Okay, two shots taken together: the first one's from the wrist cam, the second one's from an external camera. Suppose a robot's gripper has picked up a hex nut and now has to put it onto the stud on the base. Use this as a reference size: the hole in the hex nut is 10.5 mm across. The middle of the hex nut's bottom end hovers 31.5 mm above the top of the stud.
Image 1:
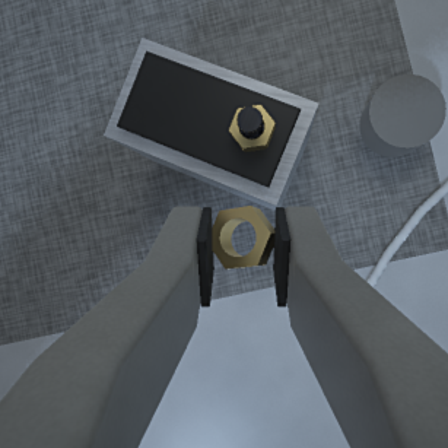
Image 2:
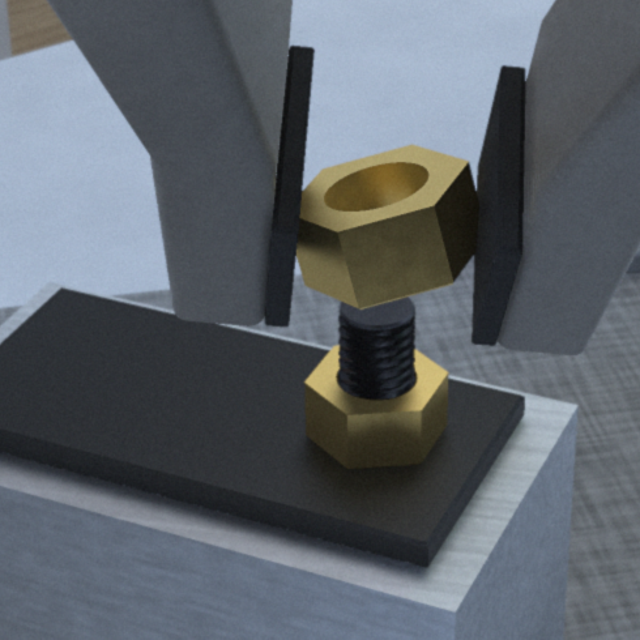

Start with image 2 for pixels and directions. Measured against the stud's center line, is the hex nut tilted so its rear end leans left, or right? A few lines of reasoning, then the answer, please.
Leading end at [396, 263]
10 mm back along its center line: [372, 172]
If it were straight, that would be at [397, 173]
The difference has a component of 25.2 px left
At about 10.46 px/mm, that's 25.2 / 10.46 = 2.4 mm
Its rear end leans asin(2.4 / 10) = 14° that way, so its leading end points right
Answer: left

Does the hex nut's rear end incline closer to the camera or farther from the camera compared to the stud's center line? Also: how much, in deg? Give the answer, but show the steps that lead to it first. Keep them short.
If it were straight, the hex nut would be seen about 60° from end-on
It's seen about 65° from end-on
Its rear end leans 65 - 60 = 5° farther from the camera, so its leading end points closer to the camera
Answer: farther, 5°

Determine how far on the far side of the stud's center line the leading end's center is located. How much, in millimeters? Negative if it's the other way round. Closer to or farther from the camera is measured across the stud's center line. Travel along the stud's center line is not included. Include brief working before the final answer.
Image 2: leading end at [396, 263], stud at [376, 306]
Image 1: leading end at [248, 239], stud at [249, 119]
Let g be the gap along the axis, d the offset away from image 2's camera, and s the offset to the right in image 2
s ≈ 2.2 mm
In image 2 it looks 4.1 mm out along the axis: 0.85 g + 0.52 d = 4.1
In image 1 it looks -31.6 mm out along the axis: 0.28 g + 0.92 d - 0.28 s = -31.6
Solving: g = 31.2 mm, d = -43.2 mm
Answer: -43.2

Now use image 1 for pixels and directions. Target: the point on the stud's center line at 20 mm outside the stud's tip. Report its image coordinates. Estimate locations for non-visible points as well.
[244, 102]

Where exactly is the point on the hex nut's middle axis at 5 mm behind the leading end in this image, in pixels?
[242, 238]

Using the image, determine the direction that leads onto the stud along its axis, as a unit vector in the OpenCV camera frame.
[0.11, 0.01, 0.99]

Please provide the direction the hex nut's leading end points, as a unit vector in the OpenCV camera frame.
[0.35, 0.08, 0.93]

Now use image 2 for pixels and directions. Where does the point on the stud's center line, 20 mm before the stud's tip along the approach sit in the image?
[376, 163]

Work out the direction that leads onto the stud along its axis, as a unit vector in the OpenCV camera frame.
[0.00, 0.87, 0.50]

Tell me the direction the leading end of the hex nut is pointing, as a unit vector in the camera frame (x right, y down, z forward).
[0.24, 0.88, 0.41]

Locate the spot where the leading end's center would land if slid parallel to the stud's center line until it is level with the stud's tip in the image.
[395, 520]

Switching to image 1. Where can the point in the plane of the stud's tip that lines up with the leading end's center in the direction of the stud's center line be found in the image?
[255, 236]

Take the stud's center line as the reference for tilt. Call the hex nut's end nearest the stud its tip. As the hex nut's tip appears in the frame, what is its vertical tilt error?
Tip tilted down
